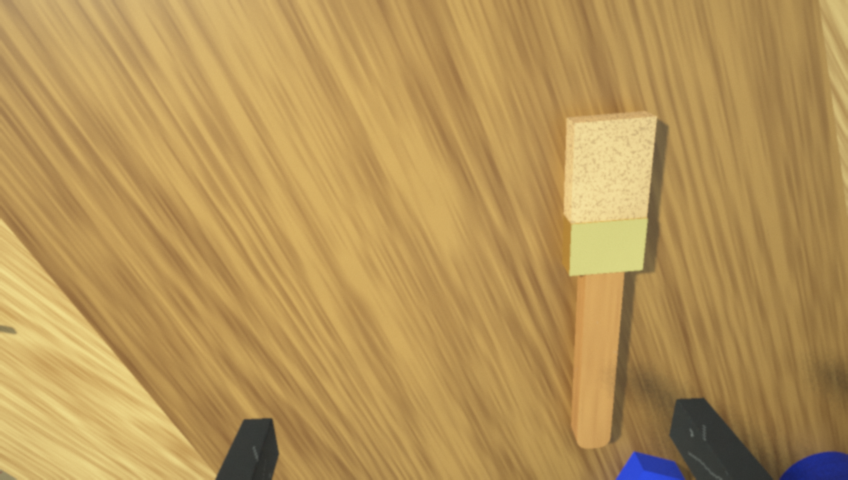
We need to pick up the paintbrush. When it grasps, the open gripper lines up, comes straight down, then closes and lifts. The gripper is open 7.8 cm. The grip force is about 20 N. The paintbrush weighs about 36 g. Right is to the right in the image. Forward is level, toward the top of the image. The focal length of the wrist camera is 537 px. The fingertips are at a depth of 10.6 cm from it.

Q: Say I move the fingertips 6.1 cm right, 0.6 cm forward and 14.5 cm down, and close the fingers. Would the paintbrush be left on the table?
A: No

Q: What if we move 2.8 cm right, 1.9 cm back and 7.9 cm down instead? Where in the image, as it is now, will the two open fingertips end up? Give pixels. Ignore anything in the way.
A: (415, 308) and (639, 298)

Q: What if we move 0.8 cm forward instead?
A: (271, 404) and (680, 385)
